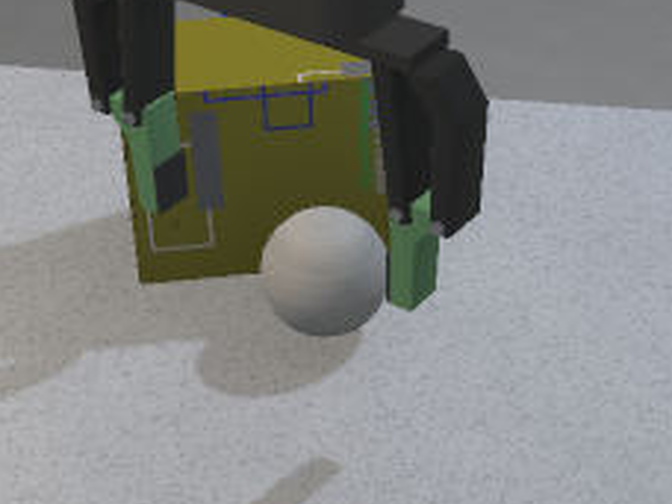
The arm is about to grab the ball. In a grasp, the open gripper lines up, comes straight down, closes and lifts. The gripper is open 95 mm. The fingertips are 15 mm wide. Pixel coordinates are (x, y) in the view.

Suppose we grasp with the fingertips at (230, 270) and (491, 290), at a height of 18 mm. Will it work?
Yes
